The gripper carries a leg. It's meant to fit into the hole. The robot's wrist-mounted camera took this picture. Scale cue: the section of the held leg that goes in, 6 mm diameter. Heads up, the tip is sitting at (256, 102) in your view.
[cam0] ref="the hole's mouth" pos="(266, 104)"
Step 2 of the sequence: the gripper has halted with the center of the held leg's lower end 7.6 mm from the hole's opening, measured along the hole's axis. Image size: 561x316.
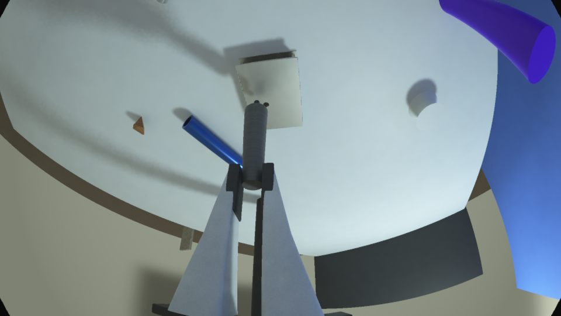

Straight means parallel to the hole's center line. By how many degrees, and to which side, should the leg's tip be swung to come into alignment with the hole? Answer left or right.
3 degrees, right
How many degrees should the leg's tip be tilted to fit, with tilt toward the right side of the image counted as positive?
3°
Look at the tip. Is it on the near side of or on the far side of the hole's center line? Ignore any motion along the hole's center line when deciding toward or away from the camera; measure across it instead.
near side
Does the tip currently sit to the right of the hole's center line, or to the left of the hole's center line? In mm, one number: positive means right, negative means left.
-9.9
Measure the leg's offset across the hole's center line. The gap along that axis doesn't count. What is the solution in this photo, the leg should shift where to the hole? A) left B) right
B
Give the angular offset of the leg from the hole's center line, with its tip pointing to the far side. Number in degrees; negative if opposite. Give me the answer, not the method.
1
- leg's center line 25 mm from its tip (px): (255, 118)
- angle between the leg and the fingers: 2°
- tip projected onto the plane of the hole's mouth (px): (257, 97)
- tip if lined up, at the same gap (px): (265, 109)
